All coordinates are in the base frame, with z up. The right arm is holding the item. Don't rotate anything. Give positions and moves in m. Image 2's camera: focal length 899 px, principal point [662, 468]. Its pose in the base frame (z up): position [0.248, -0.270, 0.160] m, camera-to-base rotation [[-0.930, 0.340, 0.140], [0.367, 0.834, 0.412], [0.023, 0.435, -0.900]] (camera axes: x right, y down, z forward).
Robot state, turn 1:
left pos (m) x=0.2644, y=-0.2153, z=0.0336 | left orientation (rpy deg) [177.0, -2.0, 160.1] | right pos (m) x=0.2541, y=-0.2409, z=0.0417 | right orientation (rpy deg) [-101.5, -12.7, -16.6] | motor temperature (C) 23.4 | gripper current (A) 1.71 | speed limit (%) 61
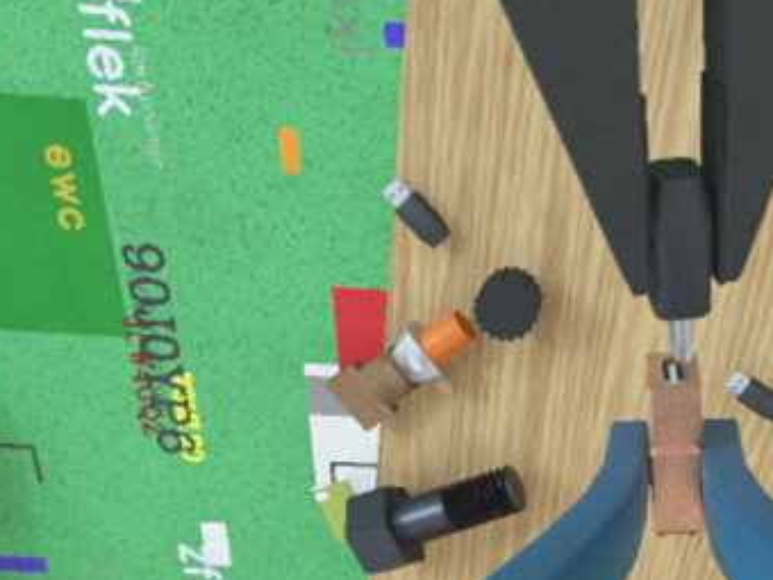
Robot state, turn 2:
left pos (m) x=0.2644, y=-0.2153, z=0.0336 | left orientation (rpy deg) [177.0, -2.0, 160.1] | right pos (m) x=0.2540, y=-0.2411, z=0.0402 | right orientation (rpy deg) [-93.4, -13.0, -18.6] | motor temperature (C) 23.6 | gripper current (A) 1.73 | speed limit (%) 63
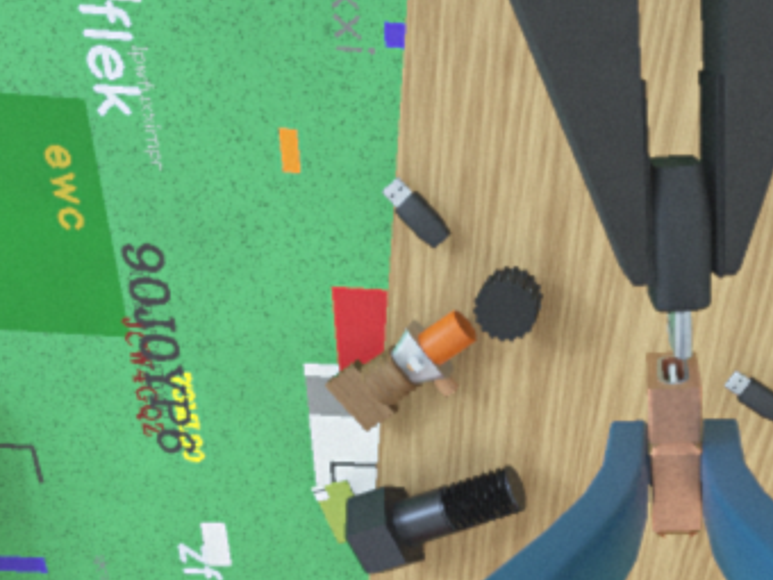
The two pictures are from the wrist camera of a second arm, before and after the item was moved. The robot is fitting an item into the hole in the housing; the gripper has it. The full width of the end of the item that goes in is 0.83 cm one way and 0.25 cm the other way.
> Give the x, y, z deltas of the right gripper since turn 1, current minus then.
x=-0.0001, y=-0.0002, z=-0.0015
